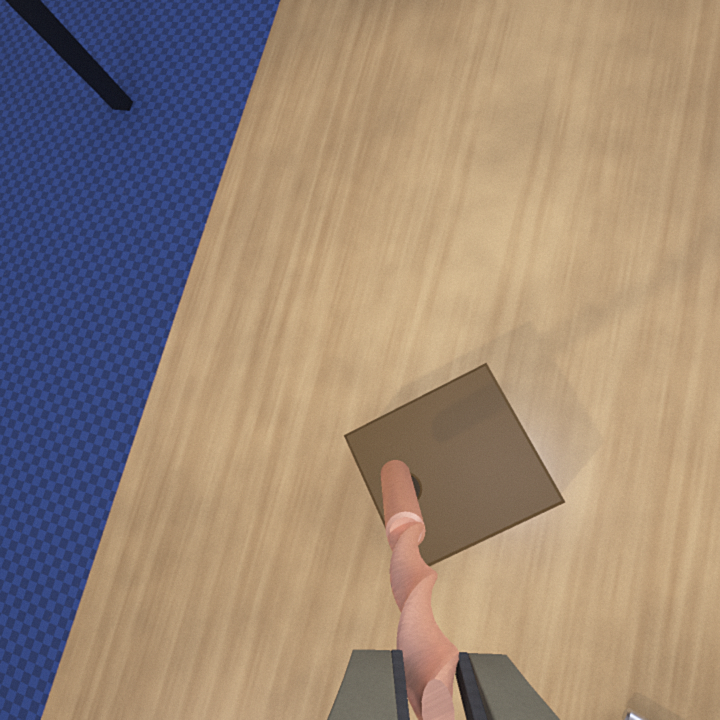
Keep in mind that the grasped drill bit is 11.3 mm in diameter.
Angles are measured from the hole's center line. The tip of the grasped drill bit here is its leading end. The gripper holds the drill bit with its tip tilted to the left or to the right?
The tip is tilted to the left.
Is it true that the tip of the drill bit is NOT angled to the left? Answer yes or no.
no
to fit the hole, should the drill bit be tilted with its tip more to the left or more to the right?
right
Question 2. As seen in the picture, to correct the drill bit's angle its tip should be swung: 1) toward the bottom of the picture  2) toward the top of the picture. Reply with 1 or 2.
1
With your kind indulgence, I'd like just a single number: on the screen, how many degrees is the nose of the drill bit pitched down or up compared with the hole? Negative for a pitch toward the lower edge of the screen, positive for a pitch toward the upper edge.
+19°
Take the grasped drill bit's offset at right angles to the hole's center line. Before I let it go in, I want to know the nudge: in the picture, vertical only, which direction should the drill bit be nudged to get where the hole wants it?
Down
